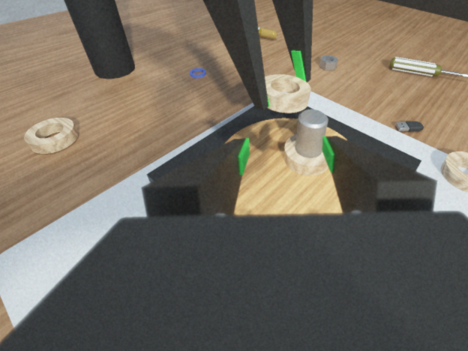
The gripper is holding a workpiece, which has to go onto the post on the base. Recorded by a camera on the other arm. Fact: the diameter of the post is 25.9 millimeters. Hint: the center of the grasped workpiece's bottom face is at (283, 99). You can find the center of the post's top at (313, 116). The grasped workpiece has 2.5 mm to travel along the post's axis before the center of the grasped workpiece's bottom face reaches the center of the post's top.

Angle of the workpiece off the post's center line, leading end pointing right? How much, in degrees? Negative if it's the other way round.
-4
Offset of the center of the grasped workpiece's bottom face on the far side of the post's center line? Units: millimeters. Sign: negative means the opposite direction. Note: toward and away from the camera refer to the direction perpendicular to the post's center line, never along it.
18.7
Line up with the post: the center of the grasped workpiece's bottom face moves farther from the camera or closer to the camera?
Closer
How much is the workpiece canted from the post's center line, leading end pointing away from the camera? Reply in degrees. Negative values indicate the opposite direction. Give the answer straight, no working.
-5
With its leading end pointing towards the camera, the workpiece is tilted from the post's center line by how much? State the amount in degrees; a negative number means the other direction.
5
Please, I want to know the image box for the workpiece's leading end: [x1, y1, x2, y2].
[258, 87, 308, 112]
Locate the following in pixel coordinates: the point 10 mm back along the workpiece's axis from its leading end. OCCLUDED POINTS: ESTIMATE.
(284, 89)
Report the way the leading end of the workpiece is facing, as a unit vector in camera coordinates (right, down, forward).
[-0.11, 0.79, 0.60]
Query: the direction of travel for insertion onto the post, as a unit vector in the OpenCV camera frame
[-0.03, 0.75, 0.66]
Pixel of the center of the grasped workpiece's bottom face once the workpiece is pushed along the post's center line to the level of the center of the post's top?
(283, 101)
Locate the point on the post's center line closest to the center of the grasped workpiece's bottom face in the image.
(313, 114)
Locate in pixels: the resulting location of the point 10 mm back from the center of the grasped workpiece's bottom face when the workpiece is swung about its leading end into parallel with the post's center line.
(284, 89)
